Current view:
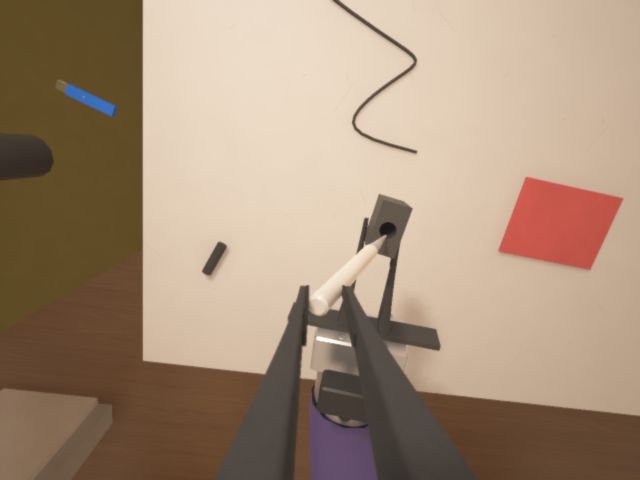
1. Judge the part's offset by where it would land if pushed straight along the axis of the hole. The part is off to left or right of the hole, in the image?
Left

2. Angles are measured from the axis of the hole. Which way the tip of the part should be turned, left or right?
It should be turned to the left.

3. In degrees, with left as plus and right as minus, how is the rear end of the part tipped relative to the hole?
+17°

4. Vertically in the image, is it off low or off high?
Low

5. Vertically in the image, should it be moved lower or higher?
Higher
